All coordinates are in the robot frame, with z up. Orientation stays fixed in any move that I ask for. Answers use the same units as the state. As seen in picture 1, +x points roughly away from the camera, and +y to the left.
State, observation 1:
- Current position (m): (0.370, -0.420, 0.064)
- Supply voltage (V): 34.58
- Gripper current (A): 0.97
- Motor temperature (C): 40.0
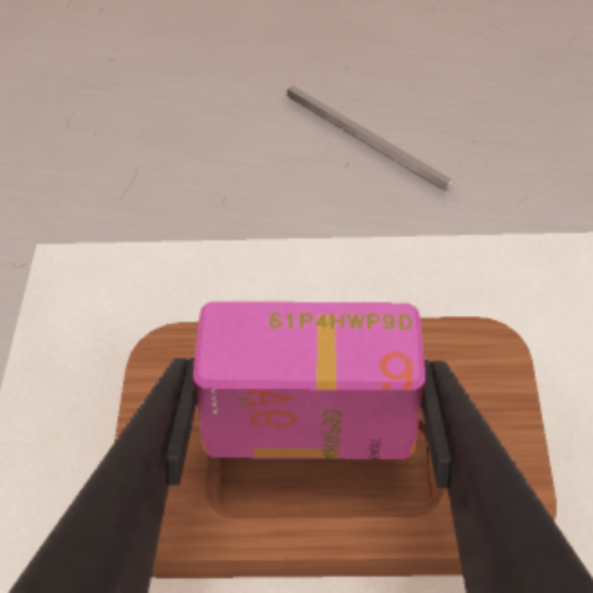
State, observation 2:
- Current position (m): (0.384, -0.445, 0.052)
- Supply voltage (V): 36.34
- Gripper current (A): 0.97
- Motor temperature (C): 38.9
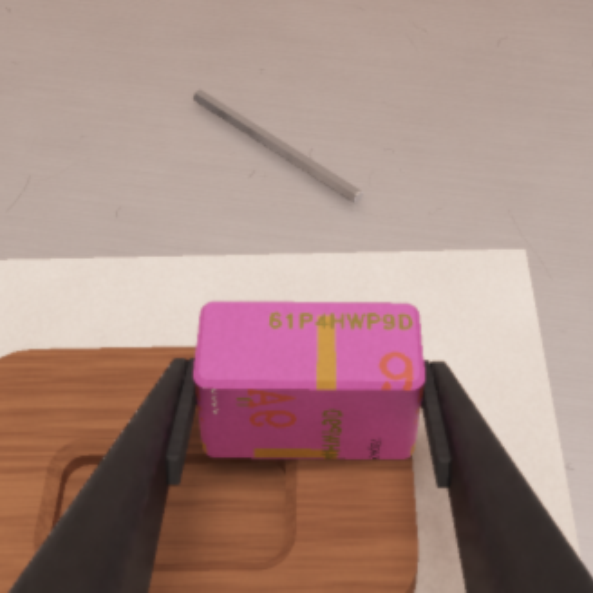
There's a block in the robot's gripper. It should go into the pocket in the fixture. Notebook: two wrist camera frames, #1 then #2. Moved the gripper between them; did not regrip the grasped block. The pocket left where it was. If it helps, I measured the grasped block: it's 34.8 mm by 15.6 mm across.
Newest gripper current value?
0.97 A
